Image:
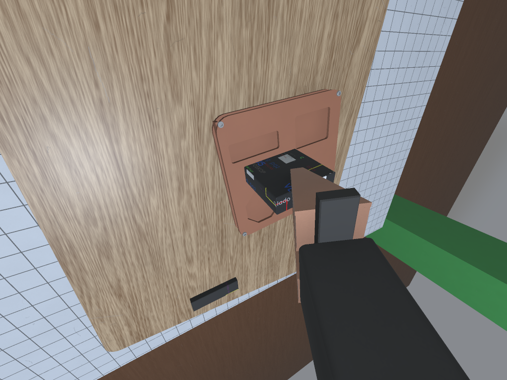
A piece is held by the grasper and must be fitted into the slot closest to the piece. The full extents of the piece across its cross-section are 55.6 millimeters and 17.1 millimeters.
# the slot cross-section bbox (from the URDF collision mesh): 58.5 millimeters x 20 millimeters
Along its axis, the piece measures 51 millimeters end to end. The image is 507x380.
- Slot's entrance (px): (255, 146)
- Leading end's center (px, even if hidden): (271, 164)
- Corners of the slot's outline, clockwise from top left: (227, 145), (278, 130), (279, 147), (231, 164)
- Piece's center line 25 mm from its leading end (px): (286, 177)
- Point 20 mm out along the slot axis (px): (265, 152)
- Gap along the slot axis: 30.7 mm
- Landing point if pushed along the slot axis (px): (255, 155)
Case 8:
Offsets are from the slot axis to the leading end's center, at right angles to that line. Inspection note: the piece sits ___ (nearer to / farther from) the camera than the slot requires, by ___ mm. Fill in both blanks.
Farther from, 5.2 mm
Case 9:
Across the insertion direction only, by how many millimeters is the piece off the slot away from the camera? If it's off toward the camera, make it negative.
+5.2 mm
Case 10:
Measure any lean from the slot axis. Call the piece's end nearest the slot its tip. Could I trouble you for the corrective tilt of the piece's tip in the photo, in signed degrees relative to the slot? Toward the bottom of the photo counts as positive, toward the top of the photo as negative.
+5°
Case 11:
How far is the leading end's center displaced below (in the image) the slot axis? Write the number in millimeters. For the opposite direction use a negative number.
7.8
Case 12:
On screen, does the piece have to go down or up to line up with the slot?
Up
